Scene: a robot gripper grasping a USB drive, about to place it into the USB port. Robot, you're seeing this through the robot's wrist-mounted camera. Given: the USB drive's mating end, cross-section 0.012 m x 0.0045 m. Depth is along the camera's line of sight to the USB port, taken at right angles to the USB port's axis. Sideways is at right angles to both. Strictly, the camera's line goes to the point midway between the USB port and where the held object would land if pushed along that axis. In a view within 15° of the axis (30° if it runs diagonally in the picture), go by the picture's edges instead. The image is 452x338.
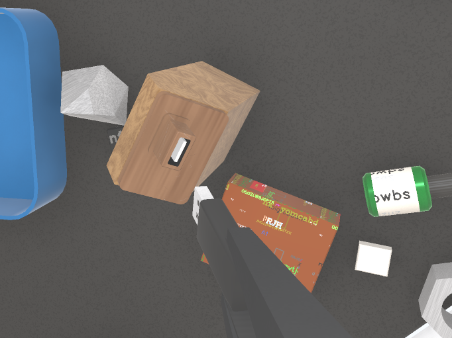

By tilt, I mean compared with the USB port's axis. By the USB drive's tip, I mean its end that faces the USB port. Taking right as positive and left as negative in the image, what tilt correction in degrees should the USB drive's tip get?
-2°
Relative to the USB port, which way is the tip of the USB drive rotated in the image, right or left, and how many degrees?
Right, 2 degrees
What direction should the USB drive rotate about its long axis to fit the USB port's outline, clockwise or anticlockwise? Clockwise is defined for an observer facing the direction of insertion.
clockwise
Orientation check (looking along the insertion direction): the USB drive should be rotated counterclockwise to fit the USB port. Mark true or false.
False
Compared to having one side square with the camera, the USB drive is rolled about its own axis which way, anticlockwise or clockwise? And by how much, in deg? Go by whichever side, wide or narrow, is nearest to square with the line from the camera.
clockwise, 29°
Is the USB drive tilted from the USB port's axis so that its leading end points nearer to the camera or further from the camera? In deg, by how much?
further, 4°
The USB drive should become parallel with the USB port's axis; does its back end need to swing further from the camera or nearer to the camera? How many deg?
further, 4°
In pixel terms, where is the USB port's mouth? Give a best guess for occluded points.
[179, 152]
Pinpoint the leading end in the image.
[199, 200]
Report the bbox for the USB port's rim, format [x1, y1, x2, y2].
[167, 137, 191, 166]
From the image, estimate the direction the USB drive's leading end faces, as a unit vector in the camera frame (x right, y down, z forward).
[-0.20, -0.39, 0.90]
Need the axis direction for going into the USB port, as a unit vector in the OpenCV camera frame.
[-0.26, -0.42, 0.87]
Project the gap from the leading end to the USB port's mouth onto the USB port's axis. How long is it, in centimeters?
3.2 cm
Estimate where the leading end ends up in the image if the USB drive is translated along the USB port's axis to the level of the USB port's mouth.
[172, 158]
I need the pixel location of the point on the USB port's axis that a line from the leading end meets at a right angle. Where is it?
[207, 193]
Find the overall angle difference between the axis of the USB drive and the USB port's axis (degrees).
4°
